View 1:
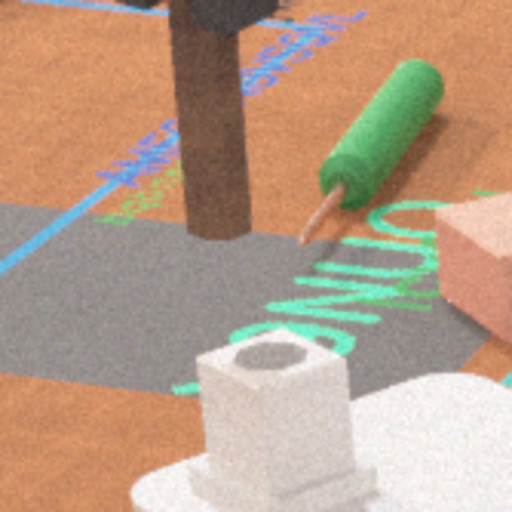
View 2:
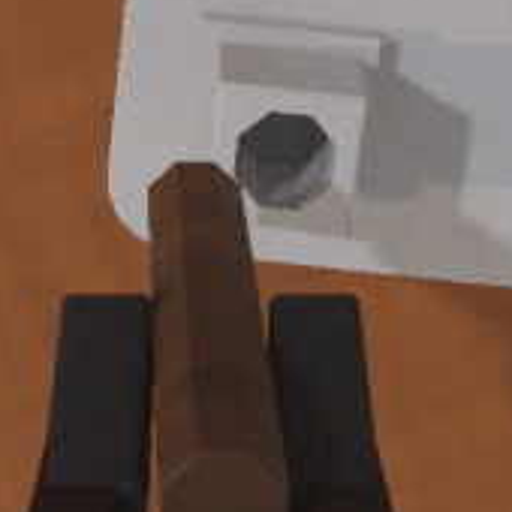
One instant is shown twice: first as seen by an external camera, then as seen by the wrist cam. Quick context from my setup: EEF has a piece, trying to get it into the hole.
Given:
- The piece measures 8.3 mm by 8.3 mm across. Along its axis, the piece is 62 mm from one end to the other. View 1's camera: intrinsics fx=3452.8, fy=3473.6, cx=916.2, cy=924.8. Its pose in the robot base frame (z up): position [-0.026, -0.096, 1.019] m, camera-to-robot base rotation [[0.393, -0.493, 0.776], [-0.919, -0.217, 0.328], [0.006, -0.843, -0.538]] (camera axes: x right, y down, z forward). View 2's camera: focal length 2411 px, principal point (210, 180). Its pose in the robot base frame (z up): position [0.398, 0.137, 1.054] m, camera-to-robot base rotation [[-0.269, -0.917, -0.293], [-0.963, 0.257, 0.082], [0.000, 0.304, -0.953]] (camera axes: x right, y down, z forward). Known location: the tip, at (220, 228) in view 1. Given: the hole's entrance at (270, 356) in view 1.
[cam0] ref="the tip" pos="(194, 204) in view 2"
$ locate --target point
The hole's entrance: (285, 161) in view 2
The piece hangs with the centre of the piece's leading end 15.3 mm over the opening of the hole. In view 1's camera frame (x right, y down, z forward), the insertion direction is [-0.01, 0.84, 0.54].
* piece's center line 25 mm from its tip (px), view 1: (204, 41)
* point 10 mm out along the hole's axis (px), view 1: (263, 284)
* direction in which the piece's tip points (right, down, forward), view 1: [-0.04, 0.83, 0.56]
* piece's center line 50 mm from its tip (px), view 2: (216, 432)
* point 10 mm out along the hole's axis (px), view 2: (288, 194)
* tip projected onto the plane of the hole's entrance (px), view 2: (195, 154)
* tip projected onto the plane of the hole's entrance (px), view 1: (231, 338)

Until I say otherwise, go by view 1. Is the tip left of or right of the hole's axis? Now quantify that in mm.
left, 4.8 mm

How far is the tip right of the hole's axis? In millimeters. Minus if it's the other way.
-4.8

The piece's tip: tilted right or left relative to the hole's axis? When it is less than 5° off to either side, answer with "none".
none

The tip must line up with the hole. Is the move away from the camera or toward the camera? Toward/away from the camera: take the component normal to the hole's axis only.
toward

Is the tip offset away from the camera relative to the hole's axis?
yes

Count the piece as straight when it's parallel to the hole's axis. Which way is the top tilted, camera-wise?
Toward the camera.

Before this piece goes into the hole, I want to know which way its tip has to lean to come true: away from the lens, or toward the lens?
Toward the lens

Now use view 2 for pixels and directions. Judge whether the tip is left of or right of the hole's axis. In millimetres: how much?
left, 8.4 mm

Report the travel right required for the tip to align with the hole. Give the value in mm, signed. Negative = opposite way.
+8.4
